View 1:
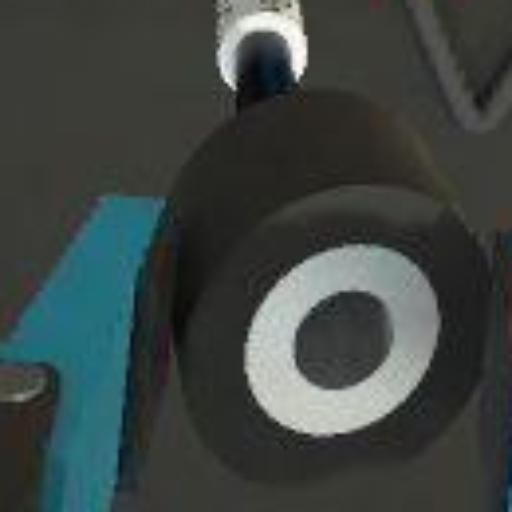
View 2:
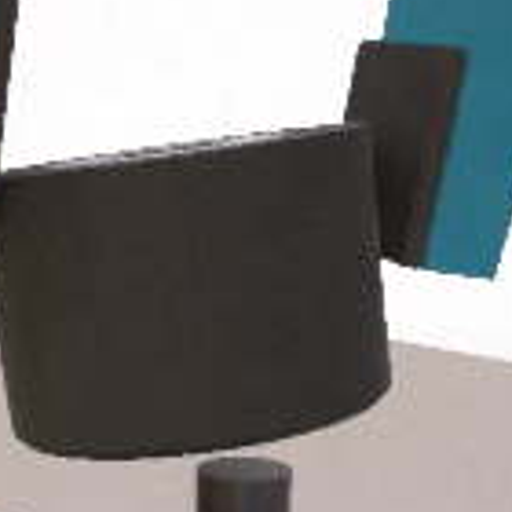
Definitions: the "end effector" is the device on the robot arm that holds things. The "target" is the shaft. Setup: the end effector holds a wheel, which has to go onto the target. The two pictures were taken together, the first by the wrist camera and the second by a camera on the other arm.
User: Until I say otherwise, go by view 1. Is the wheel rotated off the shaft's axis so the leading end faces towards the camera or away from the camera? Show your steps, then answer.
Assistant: If it were straight, the wheel would be seen about 28° from end-on
It's seen about 33° from end-on
Its back end leans 33 - 28 = 5° away from the camera, so its leading end points towards the camera
Answer: towards
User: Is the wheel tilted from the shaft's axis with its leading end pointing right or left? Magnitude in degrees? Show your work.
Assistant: Leading end at [300, 221]
20 mm back along its center line: [341, 333]
If it were straight, that would be at [313, 325]
The difference has a component of 27.1 px right
At about 10.38 px/mm, that's 27.1 / 10.38 = 2.6 mm
Its back end leans asin(2.6 / 20) = 7° that way, so its leading end points left
Answer: left, 7 degrees
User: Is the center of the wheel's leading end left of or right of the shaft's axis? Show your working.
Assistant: Leading end at [300, 221], shaft at [274, 177]
Gap along the axis ≈ 4.3 mm
Pushed straight on, it lands at [298, 202]
Its miss has a component of 20.5 px right
Scale that way ≈ 8.86 px/mm
Offset = 20.5 / 8.86 = 2.3 mm
Answer: right
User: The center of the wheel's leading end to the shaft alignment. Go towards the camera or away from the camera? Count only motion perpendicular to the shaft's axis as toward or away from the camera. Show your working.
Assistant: View 1: leading end at [300, 221], shaft at [274, 177]
View 2: leading end at [202, 411], shaft at [244, 468]
Let g be the gap along the axis, d the offset away from view 1's camera, and s the offset to the right in view 1
s ≈ 2.3 mm
In view 1 it looks 4.8 mm out along the axis: 0.44 g + 0.9 d - 0.01 s = 4.8
In view 2 it looks 4.6 mm out along the axis: 0.97 g + 0.22 d - 0.12 s = 4.6
Solving: g = 4.3 mm, d = 3.3 mm
Answer: towards
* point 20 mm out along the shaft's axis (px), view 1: [284, 273]
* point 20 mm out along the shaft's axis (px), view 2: [252, 220]
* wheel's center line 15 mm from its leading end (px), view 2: [178, 227]
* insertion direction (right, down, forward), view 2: [-0.02, 0.94, 0.33]
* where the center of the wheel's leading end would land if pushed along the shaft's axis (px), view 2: [201, 461]
